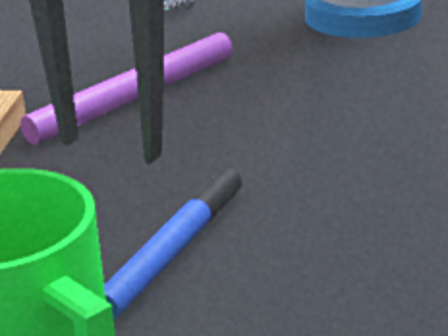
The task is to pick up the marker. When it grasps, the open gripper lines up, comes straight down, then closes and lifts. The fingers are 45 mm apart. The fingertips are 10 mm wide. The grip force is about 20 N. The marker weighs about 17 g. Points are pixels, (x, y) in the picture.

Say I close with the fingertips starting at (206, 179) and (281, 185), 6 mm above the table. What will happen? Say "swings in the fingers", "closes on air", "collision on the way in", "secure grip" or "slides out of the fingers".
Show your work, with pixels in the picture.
Way in: clear.
The fingers overlap it by 10 mm from their tips.
They meet a corner or a slope.
That's too steep for friction to hold.
Answer: slides out of the fingers
